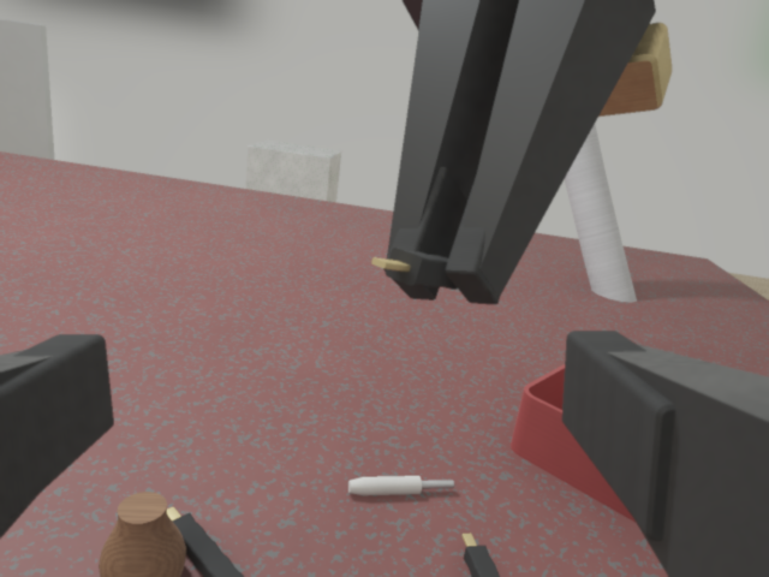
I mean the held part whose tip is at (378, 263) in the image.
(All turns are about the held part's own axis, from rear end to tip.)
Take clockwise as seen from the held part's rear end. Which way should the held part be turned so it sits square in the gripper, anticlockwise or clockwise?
Clockwise
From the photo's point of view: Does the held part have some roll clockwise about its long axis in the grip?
Yes
